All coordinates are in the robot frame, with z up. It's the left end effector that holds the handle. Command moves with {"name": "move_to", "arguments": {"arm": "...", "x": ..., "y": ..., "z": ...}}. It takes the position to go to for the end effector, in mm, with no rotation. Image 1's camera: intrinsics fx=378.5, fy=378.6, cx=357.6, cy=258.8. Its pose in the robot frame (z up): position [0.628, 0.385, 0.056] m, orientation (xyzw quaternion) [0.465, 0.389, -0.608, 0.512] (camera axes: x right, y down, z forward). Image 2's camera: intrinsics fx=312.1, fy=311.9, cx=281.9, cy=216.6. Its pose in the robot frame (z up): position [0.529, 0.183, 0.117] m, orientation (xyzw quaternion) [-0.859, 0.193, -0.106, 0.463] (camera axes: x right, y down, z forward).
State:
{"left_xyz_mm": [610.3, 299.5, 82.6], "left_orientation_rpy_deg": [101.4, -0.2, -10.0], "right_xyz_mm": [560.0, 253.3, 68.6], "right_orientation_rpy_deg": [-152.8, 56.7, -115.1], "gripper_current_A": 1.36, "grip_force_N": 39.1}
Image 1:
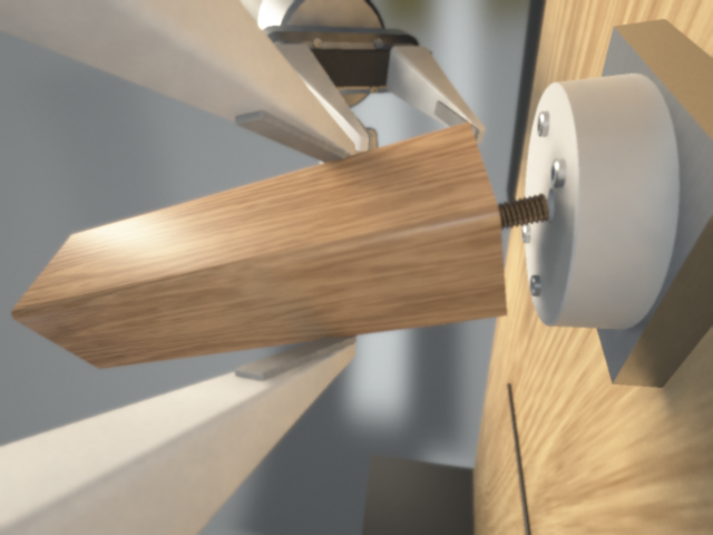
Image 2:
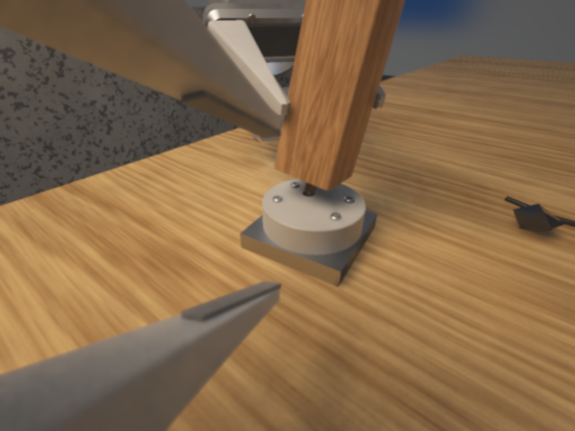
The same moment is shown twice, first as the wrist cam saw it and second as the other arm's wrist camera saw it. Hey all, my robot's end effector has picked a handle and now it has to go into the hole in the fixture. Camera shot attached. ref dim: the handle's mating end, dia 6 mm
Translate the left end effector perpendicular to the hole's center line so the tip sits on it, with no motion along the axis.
{"name": "move_to", "arguments": {"arm": "left", "x": 610.0, "y": 299.5, "z": 82.6}}
